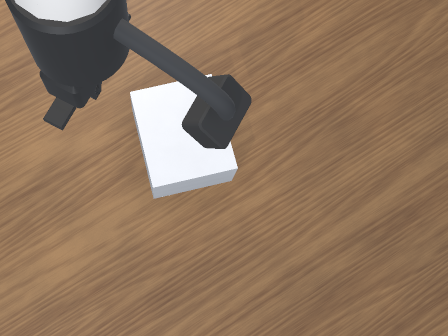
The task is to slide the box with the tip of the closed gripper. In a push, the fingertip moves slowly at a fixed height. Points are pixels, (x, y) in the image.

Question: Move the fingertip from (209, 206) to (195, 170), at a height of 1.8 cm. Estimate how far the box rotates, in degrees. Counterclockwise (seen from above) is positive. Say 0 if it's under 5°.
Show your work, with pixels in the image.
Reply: In the image, it goes mostly up.
The center of mass is at (182, 137).
The push's line passes through the center of mass.
Pushing up, through the center of mass, slides it with almost no turn.
Answer: 0
